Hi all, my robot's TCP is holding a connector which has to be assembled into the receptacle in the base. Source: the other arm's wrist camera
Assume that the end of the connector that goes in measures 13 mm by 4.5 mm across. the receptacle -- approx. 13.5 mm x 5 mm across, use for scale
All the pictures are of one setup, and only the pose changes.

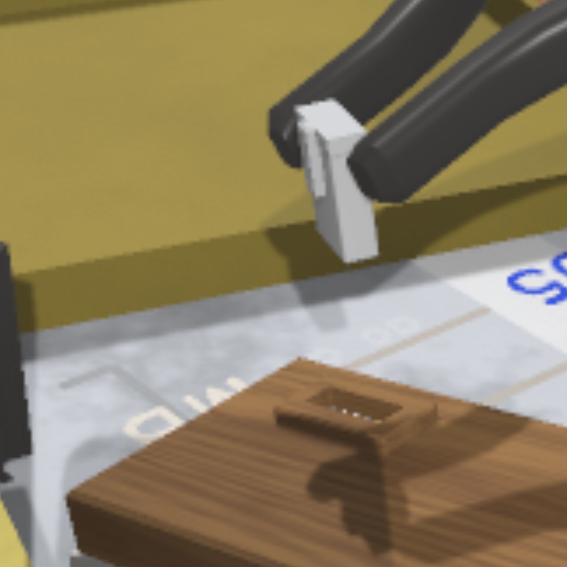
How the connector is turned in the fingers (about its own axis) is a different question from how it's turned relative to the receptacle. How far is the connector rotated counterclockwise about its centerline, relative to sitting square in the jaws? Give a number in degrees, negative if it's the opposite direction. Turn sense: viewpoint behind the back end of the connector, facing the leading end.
-16
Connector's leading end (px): (347, 244)
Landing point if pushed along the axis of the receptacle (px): (370, 400)

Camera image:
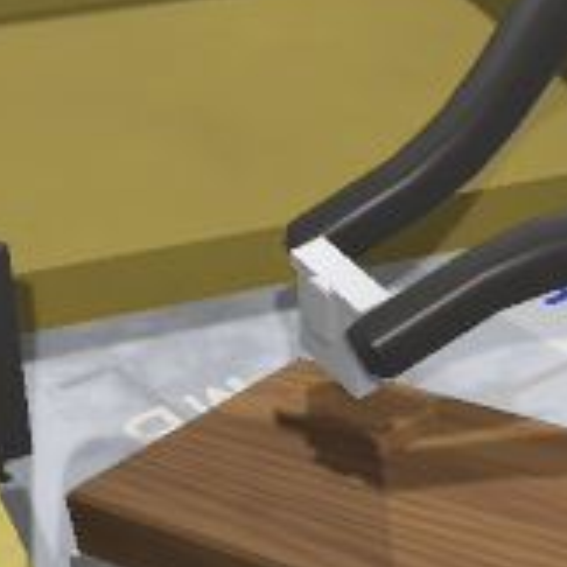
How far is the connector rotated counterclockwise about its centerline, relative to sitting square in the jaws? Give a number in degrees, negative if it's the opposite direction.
12
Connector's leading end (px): (341, 366)
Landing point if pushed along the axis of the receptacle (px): (344, 386)

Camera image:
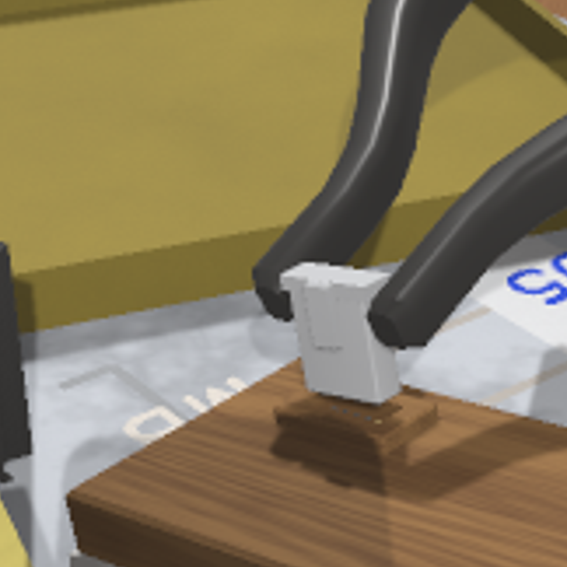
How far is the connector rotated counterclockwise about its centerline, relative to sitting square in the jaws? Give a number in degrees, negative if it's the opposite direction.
0
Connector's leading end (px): (353, 391)
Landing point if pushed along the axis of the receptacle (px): (356, 409)

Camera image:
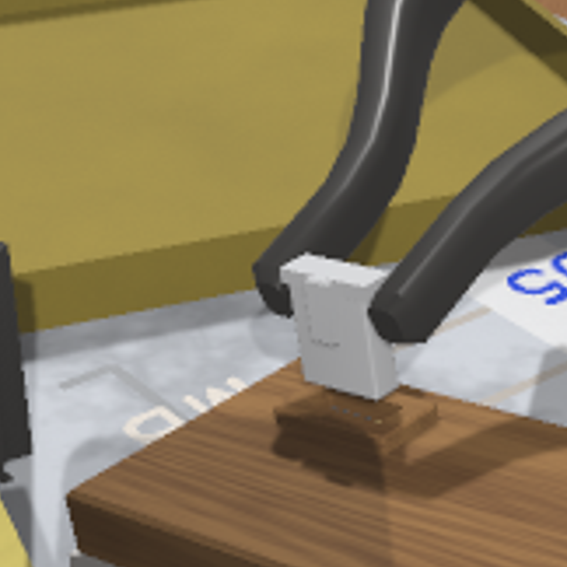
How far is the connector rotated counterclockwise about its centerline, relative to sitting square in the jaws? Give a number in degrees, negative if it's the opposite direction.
0
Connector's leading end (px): (351, 384)
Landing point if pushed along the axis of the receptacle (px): (354, 404)

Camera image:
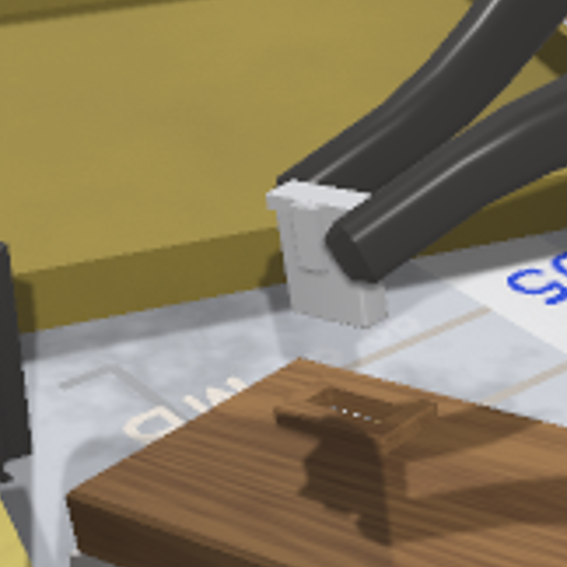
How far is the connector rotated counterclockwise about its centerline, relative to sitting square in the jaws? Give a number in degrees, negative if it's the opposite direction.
27
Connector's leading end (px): (339, 314)
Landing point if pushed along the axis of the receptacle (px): (353, 404)
